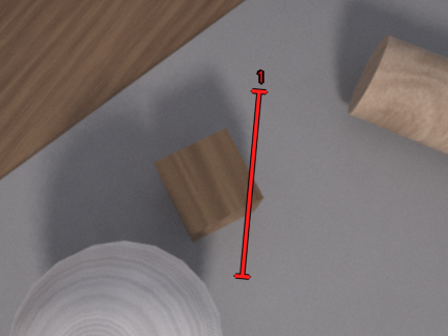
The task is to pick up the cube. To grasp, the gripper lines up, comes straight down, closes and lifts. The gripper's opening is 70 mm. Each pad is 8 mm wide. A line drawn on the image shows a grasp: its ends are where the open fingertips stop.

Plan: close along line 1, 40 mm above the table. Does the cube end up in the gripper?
No.
